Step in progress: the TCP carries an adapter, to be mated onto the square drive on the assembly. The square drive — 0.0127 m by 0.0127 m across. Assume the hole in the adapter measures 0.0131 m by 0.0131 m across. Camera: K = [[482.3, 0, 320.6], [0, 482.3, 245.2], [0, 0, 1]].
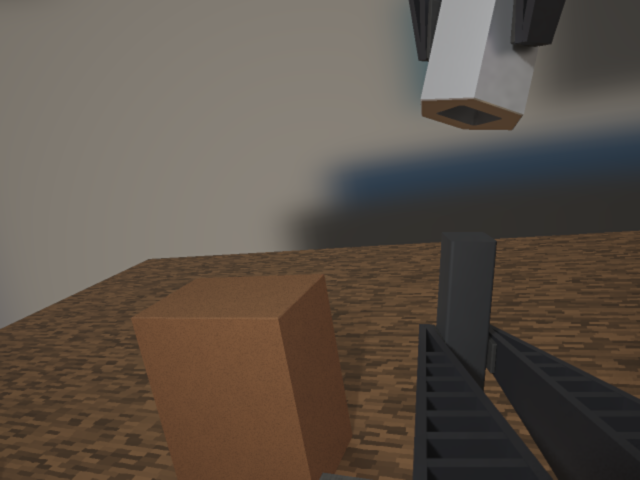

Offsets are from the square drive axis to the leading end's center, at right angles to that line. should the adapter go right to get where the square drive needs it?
yes
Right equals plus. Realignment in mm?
2.3 mm
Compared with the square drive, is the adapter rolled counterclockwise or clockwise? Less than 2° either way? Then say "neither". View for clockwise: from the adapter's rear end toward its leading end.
counterclockwise
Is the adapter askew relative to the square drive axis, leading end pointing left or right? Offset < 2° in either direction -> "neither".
left
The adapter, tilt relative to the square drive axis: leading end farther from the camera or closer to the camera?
closer
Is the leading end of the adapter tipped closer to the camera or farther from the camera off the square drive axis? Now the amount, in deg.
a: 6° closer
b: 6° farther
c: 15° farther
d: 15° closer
d
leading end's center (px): [468, 116]
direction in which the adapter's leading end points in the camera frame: [-0.21, 0.98, 0.03]
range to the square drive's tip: 14.5 cm
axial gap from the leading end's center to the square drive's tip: 33.4 mm
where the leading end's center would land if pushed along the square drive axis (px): [459, 236]
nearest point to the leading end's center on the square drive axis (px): [477, 116]
